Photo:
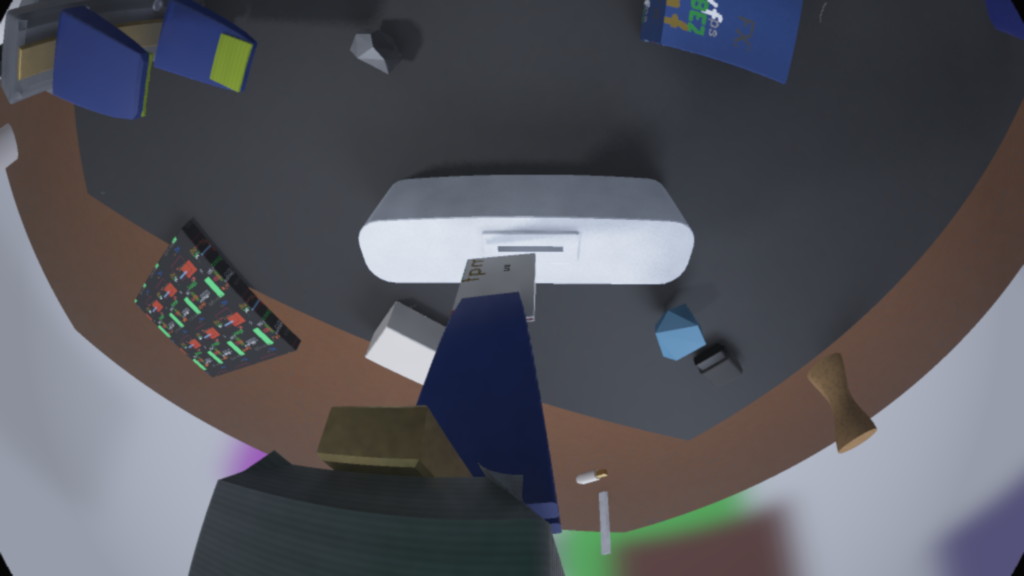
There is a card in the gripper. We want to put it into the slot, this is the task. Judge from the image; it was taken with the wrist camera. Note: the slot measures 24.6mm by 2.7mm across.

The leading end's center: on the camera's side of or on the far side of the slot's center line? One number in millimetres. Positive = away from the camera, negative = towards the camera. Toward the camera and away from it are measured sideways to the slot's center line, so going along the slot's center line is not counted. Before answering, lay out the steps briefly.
Leading end at [501, 258], slot at [530, 249]
Gap along the axis ≈ 9.4 mm
Pushed straight in, it lands at [503, 242]
Its miss has a component of 4.4 px towards the camera
Scale that way ≈ 2.21 px/mm
Offset = 4.4 / 2.21 = 2.0 mm
Answer: -2.0
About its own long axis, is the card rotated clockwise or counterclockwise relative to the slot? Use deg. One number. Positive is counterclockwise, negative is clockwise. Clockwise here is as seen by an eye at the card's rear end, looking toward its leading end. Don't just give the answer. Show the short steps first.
Across its leading end, its midline runs from [468, 261] to [535, 255]
Matched to the slot, that would run from [467, 257] to [536, 258]
So it's rolled about 7° counterclockwise
Answer: +7
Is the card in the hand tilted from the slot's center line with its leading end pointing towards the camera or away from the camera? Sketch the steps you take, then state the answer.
Leading end at [501, 258]
10 mm back along its center line: [498, 275]
If it were straight, that would be at [499, 276]
The difference has a component of 1.5 px towards the camera
At about 2.35 px/mm, that's 1.5 / 2.35 = 0.6 mm
Its rear end leans asin(0.6 / 10) = 3° that way, so its leading end points away from the camera
Answer: away
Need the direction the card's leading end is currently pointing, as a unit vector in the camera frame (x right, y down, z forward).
[0.07, -0.62, 0.79]
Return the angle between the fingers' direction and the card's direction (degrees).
4 degrees
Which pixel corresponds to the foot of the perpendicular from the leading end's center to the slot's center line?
[530, 264]
